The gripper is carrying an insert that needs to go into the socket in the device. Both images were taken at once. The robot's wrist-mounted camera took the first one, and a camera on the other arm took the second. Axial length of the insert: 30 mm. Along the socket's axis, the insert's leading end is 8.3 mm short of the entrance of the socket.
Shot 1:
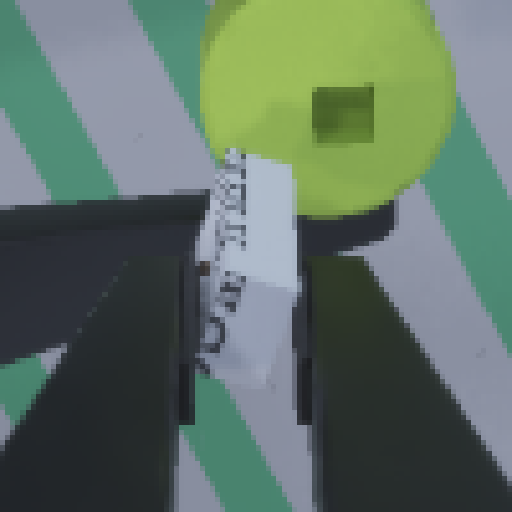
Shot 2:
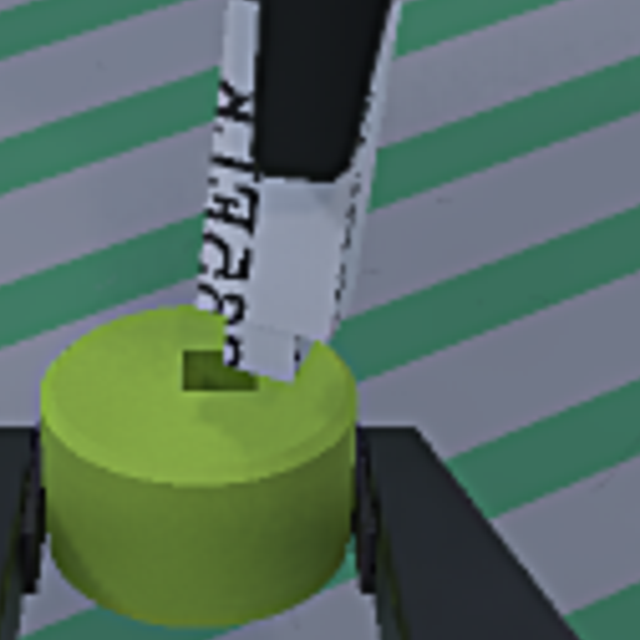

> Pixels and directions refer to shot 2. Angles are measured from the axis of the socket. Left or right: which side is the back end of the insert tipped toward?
Right
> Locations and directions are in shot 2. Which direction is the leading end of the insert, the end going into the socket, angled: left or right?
left
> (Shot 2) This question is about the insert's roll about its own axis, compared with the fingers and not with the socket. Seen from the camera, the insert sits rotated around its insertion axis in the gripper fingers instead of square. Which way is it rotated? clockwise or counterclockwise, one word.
clockwise
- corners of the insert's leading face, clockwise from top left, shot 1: (226, 150), (279, 165), (263, 213), (210, 198)
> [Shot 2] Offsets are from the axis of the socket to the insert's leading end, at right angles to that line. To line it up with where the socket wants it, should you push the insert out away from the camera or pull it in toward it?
Push out
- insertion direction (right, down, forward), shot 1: [-0.03, -0.36, 0.93]
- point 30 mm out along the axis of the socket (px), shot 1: (369, 221)
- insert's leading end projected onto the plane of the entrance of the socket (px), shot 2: (265, 443)
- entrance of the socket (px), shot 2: (219, 370)
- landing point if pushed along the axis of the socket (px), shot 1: (242, 154)
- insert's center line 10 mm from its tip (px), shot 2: (282, 247)
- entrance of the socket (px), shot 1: (343, 116)
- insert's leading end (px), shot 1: (245, 181)
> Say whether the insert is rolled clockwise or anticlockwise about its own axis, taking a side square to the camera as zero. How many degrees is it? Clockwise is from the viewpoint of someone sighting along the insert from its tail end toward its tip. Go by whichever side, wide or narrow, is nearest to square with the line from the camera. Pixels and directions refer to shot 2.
Can't tell exactly from this view: somewhere between 42.0 degrees clockwise and 9.0 degrees clockwise. A closer look or another angle would help.
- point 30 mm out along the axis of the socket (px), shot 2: (221, 43)
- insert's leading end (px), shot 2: (267, 356)
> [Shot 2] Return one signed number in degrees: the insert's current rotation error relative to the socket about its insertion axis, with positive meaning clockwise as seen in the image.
19.9
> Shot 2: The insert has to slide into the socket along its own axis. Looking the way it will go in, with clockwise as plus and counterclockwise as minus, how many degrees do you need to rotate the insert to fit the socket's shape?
-19.9°
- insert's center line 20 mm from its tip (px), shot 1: (244, 275)
